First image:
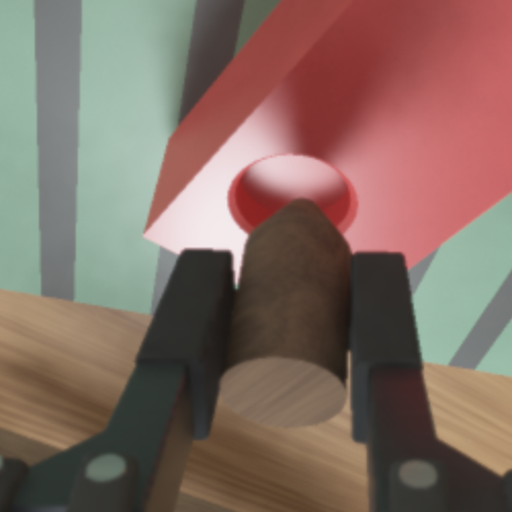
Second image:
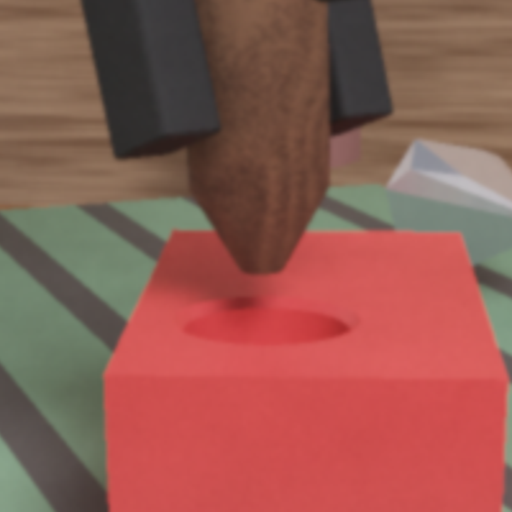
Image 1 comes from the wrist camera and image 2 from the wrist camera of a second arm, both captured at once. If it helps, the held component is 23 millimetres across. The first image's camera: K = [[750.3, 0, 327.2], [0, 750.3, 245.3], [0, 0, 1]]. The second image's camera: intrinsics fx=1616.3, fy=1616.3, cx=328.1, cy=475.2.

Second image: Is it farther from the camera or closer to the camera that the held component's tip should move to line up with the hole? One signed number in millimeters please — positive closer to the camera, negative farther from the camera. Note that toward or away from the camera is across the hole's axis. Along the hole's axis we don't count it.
5.7
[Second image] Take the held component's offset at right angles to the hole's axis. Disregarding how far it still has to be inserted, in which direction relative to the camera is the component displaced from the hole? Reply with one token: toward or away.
away
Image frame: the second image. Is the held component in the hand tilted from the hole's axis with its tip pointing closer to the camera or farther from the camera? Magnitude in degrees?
1° farther
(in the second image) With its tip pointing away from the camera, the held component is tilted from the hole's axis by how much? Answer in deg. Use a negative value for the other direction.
1
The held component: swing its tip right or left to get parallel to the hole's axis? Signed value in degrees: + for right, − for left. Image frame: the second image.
-2
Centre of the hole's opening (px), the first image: (292, 204)
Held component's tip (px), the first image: (302, 209)
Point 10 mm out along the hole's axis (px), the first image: (290, 235)
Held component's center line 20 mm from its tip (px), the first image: (295, 277)
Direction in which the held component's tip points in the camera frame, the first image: [0.05, -0.73, 0.69]
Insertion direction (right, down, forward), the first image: [0.02, -0.73, 0.69]
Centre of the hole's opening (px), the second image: (266, 319)
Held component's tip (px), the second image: (262, 269)
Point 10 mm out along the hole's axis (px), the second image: (266, 259)
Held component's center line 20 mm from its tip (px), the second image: (258, 147)
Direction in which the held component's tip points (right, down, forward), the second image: [0.02, 0.93, 0.37]
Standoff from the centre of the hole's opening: 6.9 mm
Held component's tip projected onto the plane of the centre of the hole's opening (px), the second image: (262, 310)
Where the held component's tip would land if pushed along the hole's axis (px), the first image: (303, 189)
